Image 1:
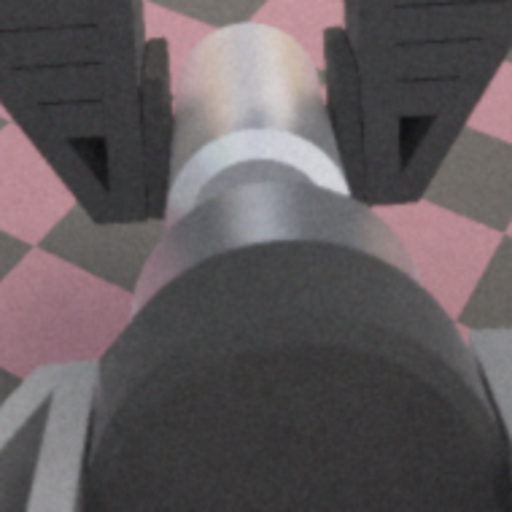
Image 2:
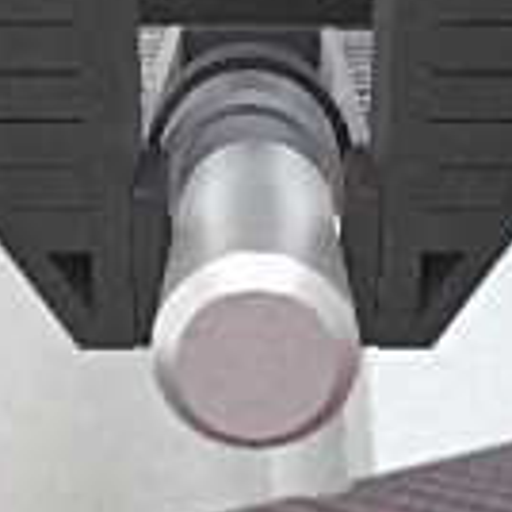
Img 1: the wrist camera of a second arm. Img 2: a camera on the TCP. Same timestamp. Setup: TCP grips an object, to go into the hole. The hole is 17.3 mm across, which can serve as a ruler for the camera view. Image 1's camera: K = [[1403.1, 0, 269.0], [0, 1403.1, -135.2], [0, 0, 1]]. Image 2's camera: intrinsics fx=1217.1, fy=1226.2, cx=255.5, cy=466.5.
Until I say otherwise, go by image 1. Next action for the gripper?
Shift the object 0.8 mm right and 1.5 mm farther from the camera. Then push it straight in.
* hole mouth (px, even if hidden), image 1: (279, 323)
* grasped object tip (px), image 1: (260, 227)
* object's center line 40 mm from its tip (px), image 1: (247, 92)
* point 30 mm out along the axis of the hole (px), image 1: (264, 183)
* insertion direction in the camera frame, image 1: [0.04, 0.14, -0.99]
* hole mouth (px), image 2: (248, 190)
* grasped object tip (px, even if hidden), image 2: (255, 214)
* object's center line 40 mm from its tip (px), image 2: (255, 356)
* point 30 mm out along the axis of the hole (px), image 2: (246, 271)
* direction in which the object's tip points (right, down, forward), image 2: [0.00, -0.47, 0.88]
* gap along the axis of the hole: 15.5 mm
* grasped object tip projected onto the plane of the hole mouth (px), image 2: (255, 177)
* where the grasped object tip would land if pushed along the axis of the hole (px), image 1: (267, 306)
